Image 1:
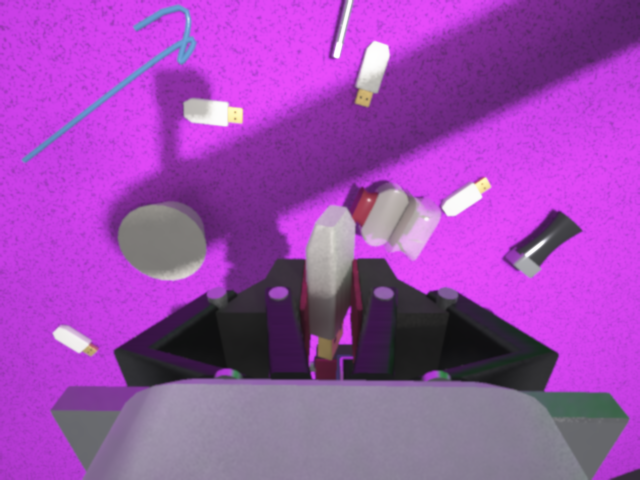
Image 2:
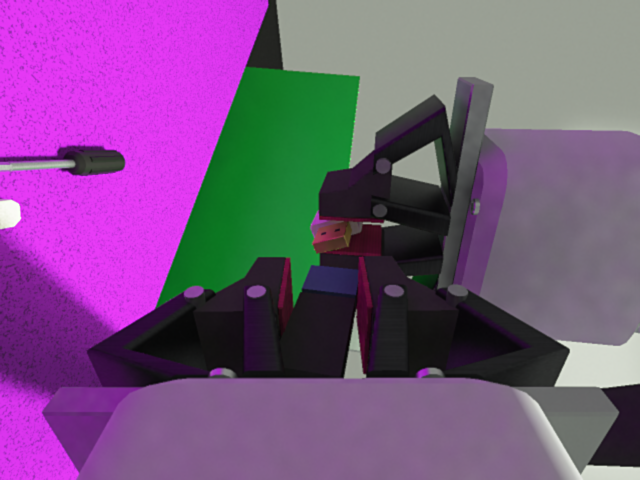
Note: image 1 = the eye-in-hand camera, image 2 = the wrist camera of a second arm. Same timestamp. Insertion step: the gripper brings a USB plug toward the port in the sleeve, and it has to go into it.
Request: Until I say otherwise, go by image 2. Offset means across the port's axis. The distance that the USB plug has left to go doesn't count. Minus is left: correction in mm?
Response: 5.1 mm
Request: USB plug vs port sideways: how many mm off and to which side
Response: 5.1 mm, left
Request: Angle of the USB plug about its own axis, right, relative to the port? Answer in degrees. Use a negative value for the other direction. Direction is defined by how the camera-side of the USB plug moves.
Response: -20.2
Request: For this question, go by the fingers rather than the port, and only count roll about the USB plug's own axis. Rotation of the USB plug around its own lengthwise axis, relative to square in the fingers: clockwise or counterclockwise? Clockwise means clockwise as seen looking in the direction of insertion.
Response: clockwise
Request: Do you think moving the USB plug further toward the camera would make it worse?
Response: Yes
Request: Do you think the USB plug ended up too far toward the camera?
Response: Yes
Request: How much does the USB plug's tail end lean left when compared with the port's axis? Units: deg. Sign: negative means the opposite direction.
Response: 0.7
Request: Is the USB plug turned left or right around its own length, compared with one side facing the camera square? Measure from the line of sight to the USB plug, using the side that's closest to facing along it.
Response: left
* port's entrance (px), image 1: (350, 374)
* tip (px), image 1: (331, 344)
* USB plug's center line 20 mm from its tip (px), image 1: (331, 296)
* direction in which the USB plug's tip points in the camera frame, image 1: [0.02, 0.86, 0.51]
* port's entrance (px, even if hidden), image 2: (335, 277)
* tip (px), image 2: (330, 245)
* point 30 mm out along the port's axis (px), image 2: (348, 234)
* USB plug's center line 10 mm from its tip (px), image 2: (334, 231)
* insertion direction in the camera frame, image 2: [-0.21, 0.47, -0.86]
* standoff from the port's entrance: 9.8 mm
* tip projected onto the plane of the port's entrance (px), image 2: (324, 260)
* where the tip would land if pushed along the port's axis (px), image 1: (331, 364)
